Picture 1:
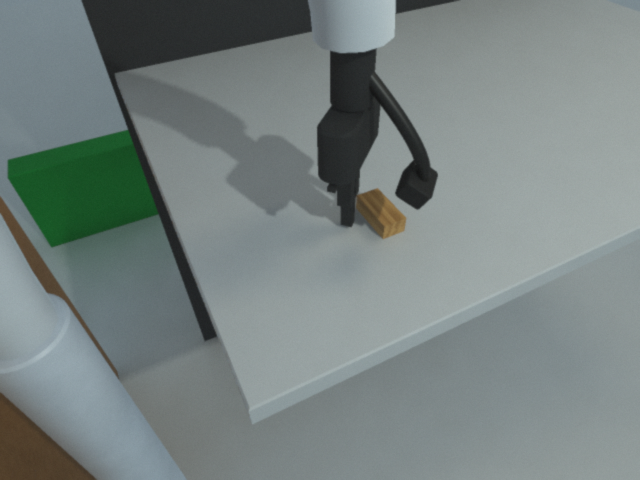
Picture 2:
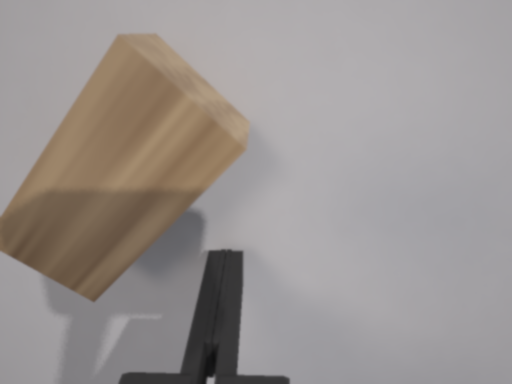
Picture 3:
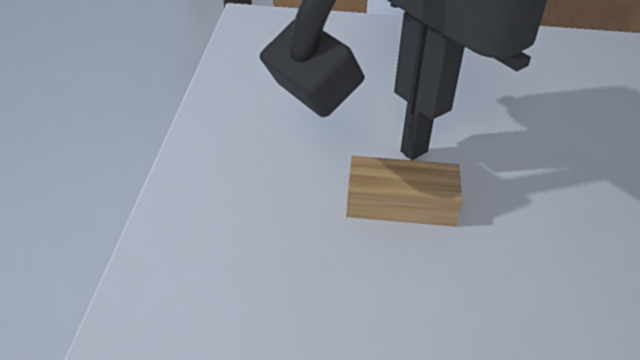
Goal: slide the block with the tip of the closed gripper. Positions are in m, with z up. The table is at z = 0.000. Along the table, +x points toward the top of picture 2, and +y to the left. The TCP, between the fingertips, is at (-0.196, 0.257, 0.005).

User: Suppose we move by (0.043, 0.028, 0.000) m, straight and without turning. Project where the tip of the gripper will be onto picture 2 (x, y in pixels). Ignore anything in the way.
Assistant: (111, 138)

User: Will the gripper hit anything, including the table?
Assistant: Yes.

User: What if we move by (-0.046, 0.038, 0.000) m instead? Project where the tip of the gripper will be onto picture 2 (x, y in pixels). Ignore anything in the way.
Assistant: (137, 352)

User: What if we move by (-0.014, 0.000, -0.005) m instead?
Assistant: (230, 284)
